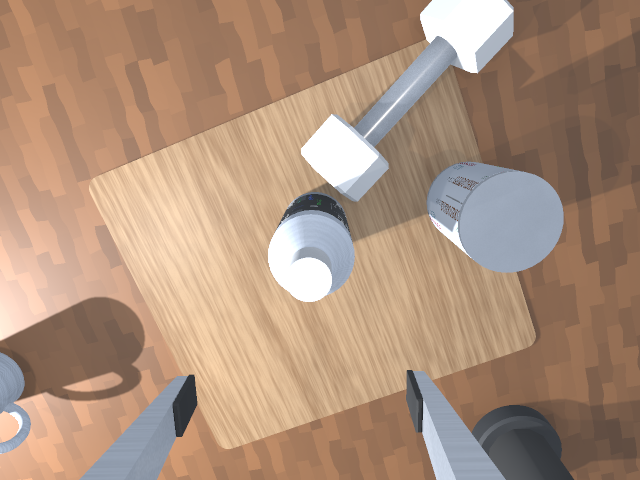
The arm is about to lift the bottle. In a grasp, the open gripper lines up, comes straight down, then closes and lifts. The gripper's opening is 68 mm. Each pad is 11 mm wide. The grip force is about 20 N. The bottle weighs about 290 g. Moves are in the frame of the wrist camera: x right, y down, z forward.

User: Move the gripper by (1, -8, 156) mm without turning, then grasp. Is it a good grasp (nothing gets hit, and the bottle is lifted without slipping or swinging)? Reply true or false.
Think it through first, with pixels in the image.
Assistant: Open fingertips: (261, 301) and (363, 298)
Their height above the table: 146 mm
Way in: clear.
Between the pads: nothing. They close 3 mm to the side of it.
Answer: false

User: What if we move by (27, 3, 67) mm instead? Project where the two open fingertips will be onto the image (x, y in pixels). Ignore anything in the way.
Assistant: (291, 348) and (436, 345)

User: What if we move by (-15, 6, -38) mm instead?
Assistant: (94, 463) and (375, 458)

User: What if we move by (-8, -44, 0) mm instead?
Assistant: (170, 254) and (380, 249)

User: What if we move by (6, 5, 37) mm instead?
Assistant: (236, 372) and (404, 369)

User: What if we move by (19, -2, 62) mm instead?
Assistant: (273, 341) and (421, 337)

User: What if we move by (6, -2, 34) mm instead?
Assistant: (234, 355) and (405, 352)

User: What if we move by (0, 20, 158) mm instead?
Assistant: (260, 341) and (361, 339)

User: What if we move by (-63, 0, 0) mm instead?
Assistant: (3, 389) and (211, 384)
